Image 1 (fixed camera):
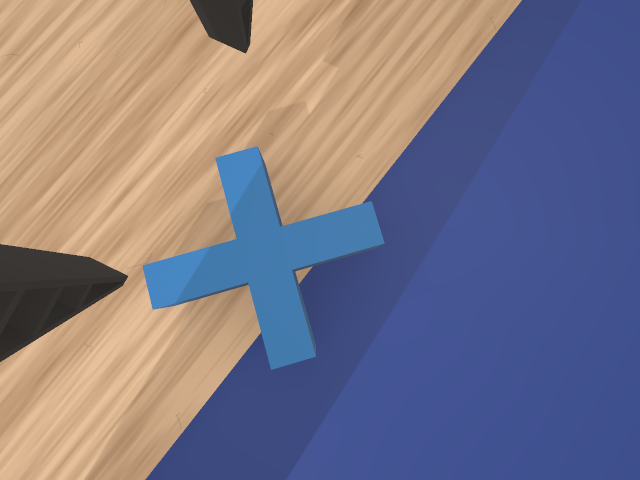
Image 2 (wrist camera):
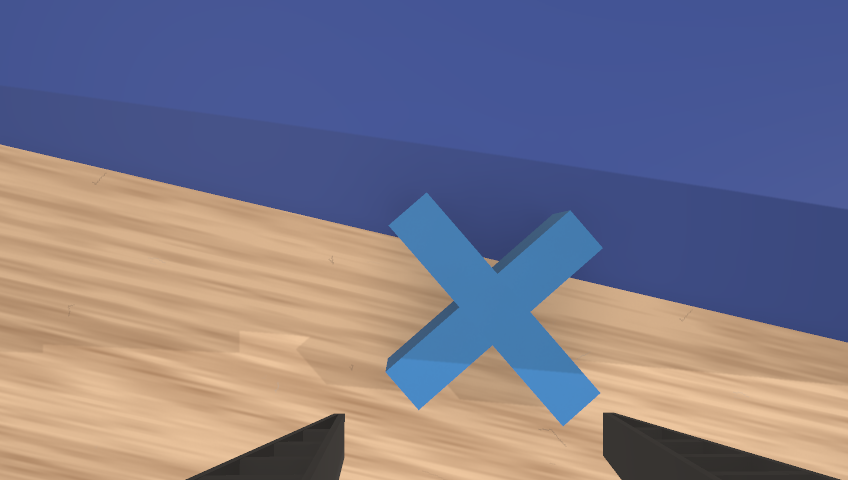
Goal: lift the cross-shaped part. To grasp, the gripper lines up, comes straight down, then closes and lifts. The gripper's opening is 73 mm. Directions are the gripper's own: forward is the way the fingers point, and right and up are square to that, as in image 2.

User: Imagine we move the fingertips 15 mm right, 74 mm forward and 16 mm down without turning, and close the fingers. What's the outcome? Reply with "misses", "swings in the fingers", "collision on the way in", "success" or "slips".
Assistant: slips

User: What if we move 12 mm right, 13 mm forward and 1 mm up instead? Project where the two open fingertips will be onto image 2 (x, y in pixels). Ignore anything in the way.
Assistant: (389, 417) and (626, 416)

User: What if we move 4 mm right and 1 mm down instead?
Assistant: (357, 439) and (616, 438)

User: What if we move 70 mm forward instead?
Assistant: (364, 375) and (541, 375)
